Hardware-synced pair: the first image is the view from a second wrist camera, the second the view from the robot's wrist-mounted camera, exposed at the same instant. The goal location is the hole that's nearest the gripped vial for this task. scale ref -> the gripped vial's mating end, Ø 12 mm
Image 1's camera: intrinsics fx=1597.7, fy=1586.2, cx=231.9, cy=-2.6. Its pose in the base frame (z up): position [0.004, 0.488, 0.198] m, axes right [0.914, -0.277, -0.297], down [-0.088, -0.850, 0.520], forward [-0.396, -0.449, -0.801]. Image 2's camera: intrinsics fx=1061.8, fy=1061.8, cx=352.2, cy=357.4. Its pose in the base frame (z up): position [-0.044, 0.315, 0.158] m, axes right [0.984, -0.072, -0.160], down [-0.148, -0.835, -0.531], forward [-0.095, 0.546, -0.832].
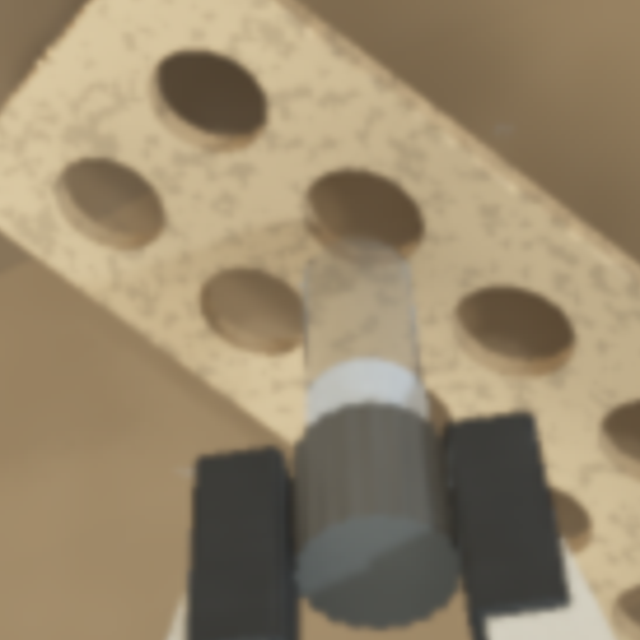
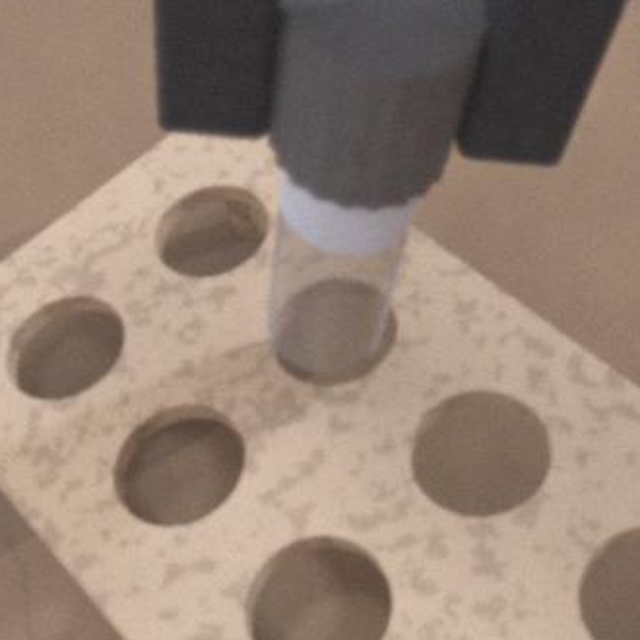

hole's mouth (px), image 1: (362, 218)
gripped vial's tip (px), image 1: (356, 276)
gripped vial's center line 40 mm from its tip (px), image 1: (377, 561)
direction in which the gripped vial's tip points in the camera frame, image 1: [0.02, -0.49, 0.87]
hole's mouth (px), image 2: (333, 330)
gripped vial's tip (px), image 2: (323, 328)
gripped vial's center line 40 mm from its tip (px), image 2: (381, 19)
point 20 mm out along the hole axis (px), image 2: (296, 213)
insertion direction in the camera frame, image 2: [0.16, 0.53, 0.83]
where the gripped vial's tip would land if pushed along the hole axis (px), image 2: (333, 358)
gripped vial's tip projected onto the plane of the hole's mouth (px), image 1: (368, 243)
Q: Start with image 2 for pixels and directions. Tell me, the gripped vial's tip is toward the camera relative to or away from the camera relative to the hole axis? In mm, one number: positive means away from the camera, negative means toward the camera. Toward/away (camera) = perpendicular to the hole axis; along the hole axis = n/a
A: -3.5
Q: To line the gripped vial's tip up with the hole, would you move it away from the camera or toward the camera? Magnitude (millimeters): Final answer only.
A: away, 3.5 mm
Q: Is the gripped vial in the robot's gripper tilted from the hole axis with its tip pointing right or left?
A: left
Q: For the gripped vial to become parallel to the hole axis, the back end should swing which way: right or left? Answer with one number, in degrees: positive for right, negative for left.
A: -16
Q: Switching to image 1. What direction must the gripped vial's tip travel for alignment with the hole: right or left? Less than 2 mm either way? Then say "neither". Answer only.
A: neither
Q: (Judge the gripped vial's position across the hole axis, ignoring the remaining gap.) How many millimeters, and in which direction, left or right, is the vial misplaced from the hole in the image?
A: 1.6 mm, right
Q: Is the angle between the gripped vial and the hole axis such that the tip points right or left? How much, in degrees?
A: left, 15°
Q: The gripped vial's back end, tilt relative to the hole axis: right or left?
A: right
